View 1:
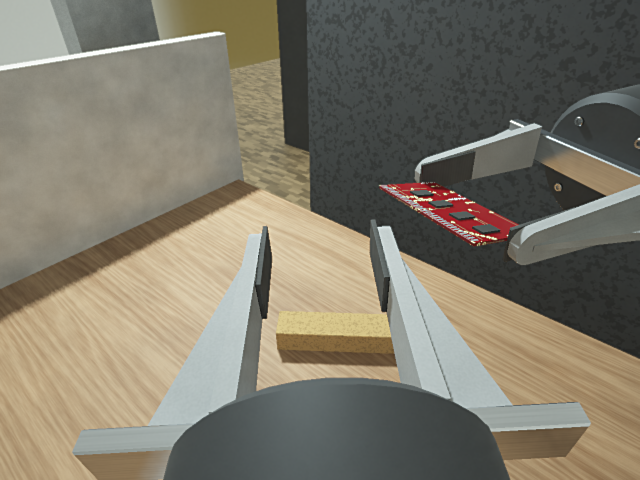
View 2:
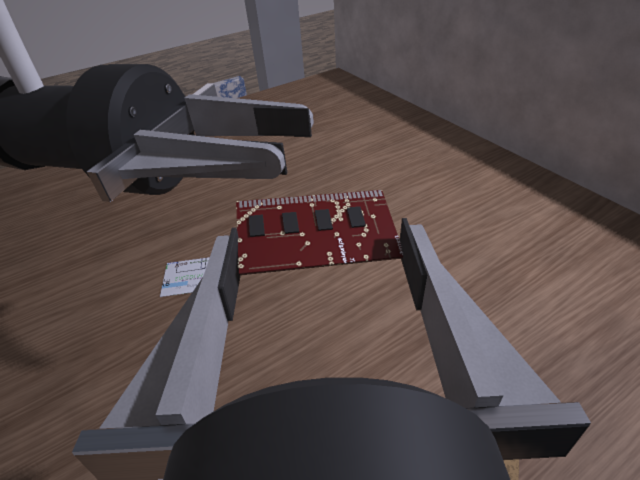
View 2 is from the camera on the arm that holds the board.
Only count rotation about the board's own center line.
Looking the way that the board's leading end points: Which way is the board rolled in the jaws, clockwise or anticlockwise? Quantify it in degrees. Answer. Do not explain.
Clockwise, 5°
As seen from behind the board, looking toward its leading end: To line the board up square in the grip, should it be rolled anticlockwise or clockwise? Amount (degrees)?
Anticlockwise, 5°
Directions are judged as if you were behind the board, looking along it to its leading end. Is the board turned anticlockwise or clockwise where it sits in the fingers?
Clockwise
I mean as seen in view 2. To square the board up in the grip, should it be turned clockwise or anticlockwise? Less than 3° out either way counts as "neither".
Anticlockwise
